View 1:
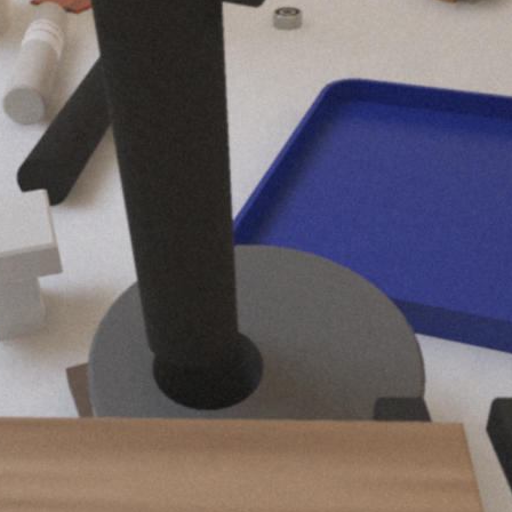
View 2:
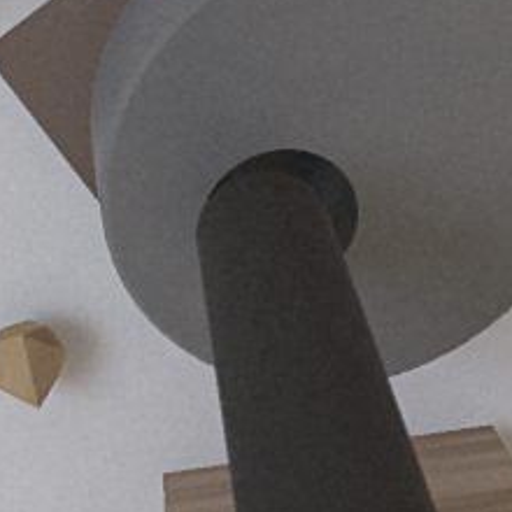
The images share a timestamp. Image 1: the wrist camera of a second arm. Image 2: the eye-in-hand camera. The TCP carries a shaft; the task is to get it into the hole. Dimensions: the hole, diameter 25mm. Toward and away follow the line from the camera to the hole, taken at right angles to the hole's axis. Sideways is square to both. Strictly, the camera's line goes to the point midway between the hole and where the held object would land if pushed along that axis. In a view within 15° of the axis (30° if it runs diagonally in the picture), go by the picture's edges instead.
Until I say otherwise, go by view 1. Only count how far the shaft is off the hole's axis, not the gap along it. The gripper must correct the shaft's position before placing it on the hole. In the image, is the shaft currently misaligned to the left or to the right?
To the left

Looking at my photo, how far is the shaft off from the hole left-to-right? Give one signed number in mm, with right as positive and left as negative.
-3.3 mm

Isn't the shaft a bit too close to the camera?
No

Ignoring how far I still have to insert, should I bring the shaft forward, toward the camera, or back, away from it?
I should bring it forward.

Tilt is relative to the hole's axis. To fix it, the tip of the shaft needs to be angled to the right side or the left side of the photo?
It needs to be angled to the left side.

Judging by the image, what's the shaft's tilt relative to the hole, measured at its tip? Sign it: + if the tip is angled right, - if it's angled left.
3.0°
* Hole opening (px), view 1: [208, 365]
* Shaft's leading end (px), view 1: [192, 332]
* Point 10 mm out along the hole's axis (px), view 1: [207, 335]
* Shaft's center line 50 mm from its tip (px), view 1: [172, 141]
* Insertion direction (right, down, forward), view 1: [0.00, 0.70, 0.72]
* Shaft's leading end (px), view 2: [261, 232]
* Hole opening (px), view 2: [278, 223]
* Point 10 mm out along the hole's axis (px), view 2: [290, 250]
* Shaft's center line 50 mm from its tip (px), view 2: [306, 409]
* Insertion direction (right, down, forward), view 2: [0.03, -0.53, 0.85]
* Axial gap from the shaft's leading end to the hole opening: 7.7 mm
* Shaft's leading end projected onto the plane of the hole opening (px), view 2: [254, 211]
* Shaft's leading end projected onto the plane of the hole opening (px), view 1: [193, 355]

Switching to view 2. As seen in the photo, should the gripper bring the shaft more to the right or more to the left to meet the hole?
It should bring it more to the right.

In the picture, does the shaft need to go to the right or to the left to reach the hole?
It needs to go to the right.
